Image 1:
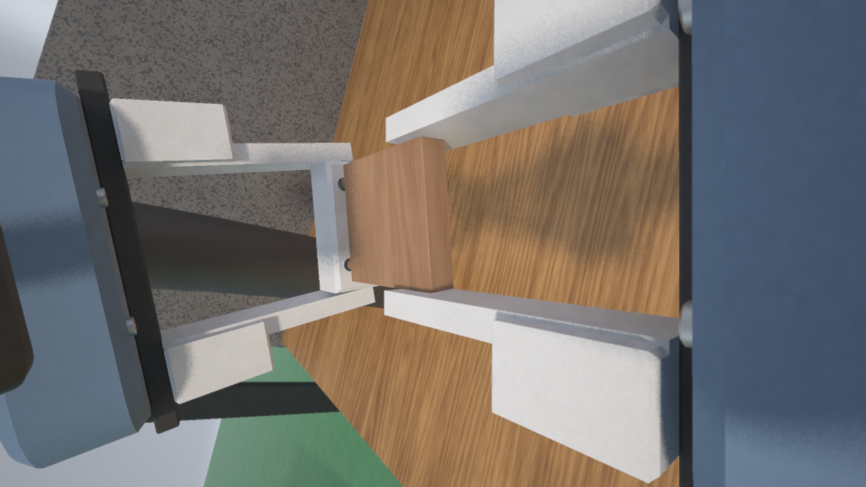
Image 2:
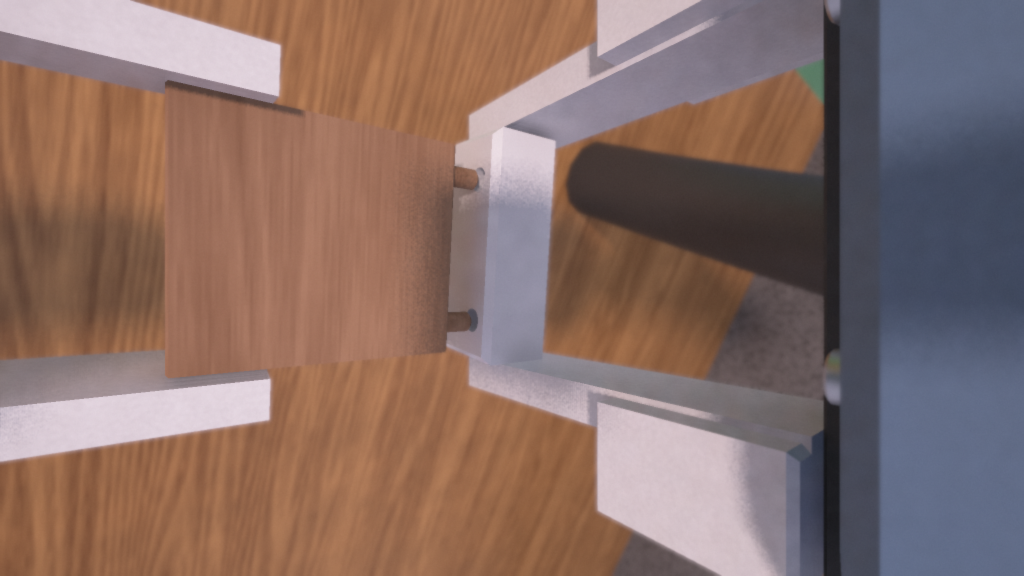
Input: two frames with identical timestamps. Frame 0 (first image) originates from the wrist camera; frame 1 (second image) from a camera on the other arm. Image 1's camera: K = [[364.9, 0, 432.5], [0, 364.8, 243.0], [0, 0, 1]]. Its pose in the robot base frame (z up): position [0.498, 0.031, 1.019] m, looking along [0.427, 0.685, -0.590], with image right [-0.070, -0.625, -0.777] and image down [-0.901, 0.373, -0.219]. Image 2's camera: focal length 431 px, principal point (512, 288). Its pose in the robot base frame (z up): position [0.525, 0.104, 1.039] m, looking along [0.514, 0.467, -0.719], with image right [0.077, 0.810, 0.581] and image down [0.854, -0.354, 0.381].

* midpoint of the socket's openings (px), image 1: (347, 224)
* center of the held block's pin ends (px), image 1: (348, 223)
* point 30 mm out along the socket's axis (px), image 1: (390, 220)
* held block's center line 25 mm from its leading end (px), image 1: (384, 220)
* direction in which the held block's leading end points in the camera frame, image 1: [-0.64, 0.00, 0.77]
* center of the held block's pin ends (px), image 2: (471, 251)
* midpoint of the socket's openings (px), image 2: (475, 250)
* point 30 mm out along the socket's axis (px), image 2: (331, 241)
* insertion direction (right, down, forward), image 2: [0.81, 0.00, 0.59]
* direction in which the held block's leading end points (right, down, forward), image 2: [0.81, 0.00, 0.59]
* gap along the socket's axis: 0.9 mm
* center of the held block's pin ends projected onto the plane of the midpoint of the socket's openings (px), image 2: (474, 251)
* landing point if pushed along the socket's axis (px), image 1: (347, 224)
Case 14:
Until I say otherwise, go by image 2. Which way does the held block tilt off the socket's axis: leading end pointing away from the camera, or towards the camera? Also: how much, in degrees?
0°
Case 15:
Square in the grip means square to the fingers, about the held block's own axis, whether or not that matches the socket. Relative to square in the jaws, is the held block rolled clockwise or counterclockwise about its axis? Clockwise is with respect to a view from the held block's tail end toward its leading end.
counterclockwise
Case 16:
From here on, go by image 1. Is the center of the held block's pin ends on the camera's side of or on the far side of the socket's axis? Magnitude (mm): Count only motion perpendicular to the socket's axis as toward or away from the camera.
0.2 mm to the far side
